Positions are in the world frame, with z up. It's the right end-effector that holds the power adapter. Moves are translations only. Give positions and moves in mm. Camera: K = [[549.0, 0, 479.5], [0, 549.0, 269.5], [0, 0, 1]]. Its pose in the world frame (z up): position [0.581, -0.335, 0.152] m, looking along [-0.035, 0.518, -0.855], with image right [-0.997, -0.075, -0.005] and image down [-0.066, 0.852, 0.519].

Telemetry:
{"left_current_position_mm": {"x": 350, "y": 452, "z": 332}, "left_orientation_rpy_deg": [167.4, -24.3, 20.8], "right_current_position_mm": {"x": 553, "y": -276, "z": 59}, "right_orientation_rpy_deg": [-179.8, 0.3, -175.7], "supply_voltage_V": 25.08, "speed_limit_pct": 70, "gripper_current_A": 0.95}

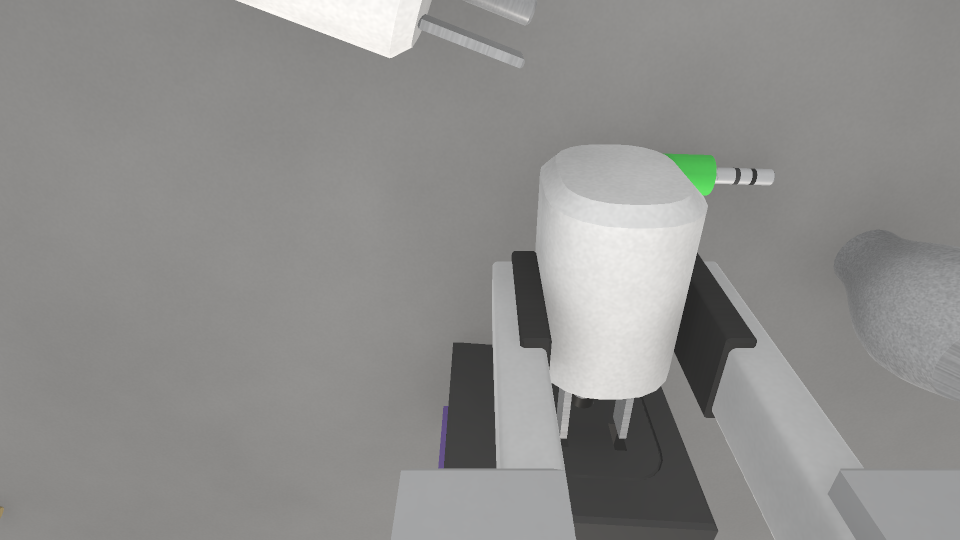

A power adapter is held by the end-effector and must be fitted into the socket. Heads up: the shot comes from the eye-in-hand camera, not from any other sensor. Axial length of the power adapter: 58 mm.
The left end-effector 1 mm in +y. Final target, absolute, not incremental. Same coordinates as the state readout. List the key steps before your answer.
Now at {"x": 350, "y": 452, "z": 332}
Move by {"x": 0, "y": 1, "z": 0}
x: 350 + 0 = 350
y: 452 + 1 = 453
z: 332 + 0 = 332
Final answer: {"x": 350, "y": 453, "z": 332}
